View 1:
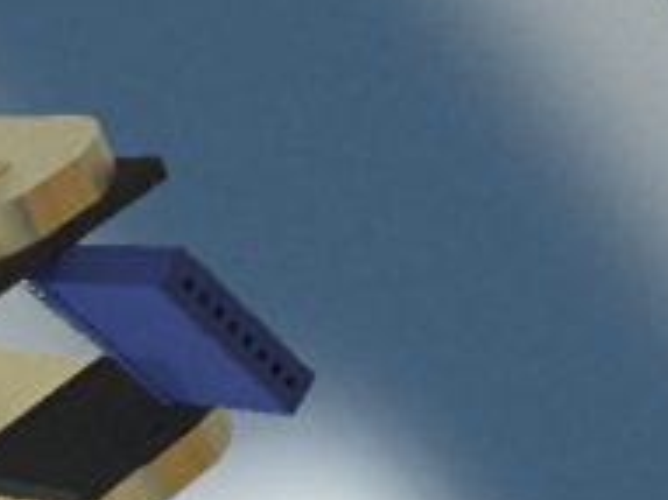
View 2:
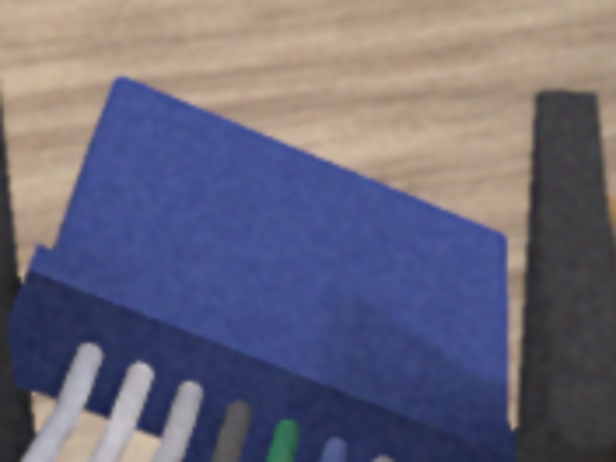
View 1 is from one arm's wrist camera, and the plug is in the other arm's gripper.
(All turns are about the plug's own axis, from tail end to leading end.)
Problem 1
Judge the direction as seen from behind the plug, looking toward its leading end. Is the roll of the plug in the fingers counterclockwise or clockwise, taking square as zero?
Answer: Clockwise
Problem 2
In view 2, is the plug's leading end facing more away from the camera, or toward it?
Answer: Away
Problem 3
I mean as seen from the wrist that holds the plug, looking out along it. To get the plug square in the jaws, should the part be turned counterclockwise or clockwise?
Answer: Counterclockwise
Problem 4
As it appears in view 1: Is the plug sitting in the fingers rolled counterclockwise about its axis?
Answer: Yes
